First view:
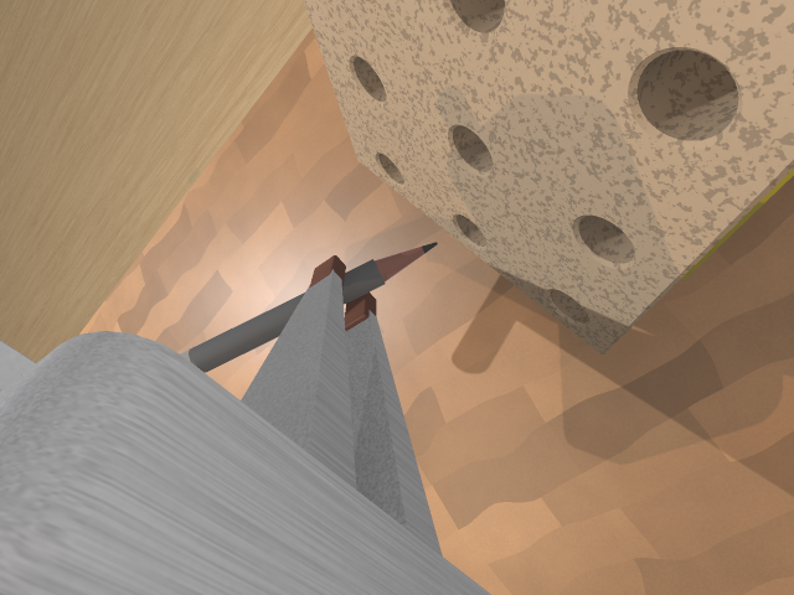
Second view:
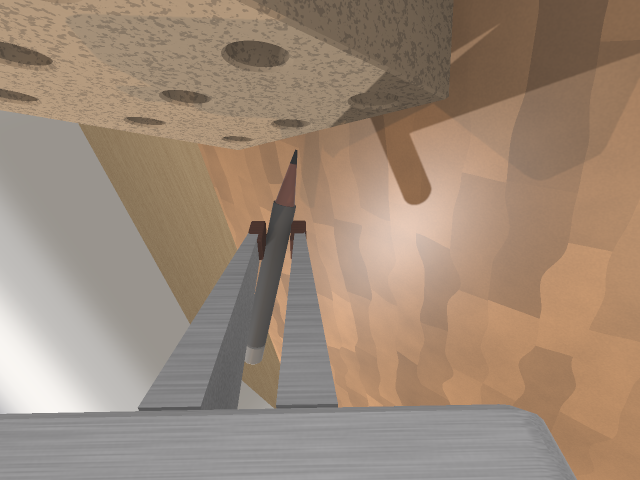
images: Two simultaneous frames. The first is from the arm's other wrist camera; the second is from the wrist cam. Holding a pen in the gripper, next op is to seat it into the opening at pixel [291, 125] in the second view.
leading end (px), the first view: (437, 243)
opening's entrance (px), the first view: (469, 232)
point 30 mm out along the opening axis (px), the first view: (407, 291)
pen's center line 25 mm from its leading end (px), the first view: (376, 272)
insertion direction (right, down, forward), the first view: [0.72, -0.67, 0.17]
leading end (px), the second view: (296, 149)
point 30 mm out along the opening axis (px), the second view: (289, 203)
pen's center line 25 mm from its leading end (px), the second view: (284, 206)
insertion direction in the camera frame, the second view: [0.03, -1.00, -0.06]
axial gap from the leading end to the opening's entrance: 6.7 mm
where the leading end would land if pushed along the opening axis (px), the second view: (296, 133)
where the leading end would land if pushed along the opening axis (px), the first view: (449, 231)
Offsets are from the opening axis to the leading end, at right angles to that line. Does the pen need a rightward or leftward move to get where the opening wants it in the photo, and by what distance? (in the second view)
Leftward, 2.0 mm
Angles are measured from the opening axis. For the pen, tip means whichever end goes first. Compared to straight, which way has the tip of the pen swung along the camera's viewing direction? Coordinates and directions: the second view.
Toward the camera
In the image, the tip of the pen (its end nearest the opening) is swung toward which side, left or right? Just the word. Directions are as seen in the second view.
right
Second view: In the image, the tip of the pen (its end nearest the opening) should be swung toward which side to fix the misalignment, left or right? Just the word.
left
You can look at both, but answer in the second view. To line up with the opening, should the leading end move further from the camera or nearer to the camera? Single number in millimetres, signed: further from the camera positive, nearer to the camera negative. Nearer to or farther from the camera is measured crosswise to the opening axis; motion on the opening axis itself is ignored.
-14.1
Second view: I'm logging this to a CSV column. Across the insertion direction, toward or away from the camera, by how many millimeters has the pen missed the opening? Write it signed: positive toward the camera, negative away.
-14.1
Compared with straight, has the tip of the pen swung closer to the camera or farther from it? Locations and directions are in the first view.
closer
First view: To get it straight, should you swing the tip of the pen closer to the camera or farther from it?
farther
